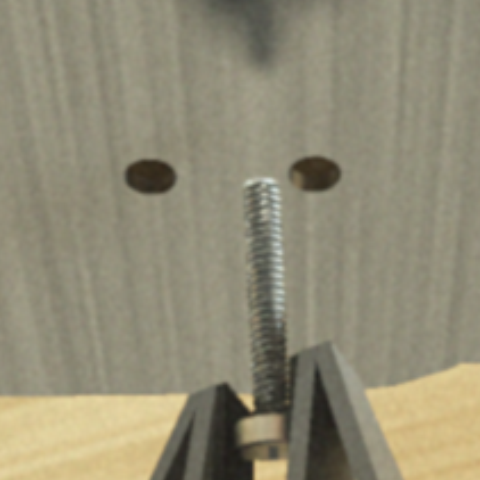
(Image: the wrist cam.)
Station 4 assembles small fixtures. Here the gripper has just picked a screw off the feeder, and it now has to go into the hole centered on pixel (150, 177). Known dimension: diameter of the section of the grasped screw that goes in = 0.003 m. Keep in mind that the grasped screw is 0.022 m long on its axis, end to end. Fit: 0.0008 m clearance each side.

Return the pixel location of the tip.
(261, 185)
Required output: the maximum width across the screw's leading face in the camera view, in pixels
38
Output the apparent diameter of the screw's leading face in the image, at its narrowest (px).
15
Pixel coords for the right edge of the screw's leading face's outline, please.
(280, 184)
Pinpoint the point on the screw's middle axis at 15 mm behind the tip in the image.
(269, 366)
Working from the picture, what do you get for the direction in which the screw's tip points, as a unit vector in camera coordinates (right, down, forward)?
[-0.04, -0.96, 0.29]
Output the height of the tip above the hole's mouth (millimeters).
7.2
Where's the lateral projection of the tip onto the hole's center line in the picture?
(147, 242)
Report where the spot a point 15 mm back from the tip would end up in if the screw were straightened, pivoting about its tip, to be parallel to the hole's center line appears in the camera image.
(261, 337)
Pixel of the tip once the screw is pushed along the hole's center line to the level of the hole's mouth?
(261, 118)
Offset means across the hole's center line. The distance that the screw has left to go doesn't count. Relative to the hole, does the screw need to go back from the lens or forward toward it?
Back from the lens, 7.4 mm.
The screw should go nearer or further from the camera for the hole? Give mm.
Further, 7.4 mm.
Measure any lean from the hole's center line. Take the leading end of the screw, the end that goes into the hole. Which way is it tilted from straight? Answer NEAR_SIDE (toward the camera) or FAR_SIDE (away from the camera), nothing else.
NEAR_SIDE
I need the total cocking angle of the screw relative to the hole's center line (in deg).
18.3
